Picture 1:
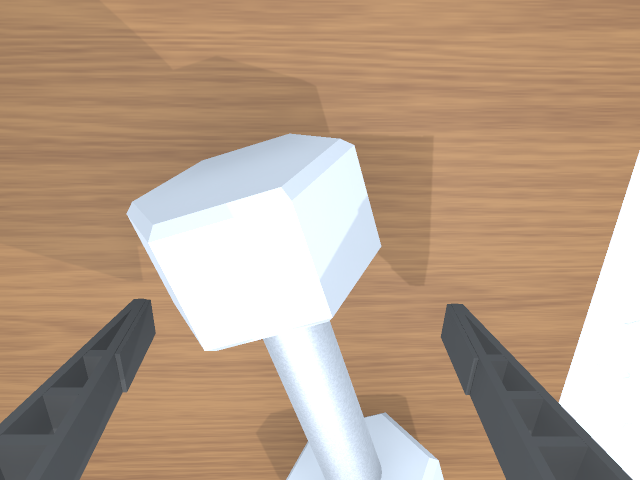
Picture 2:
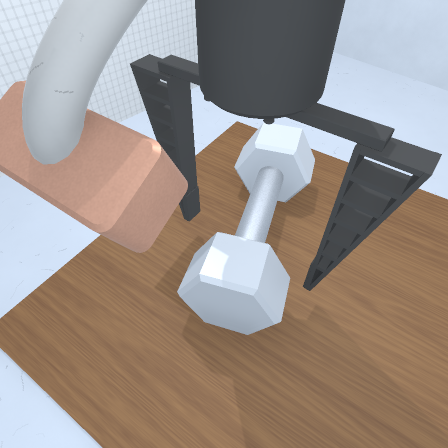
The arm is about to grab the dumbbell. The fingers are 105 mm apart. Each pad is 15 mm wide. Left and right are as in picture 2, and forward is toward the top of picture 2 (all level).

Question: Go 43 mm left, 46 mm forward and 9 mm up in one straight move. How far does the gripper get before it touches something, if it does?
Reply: About 40 mm
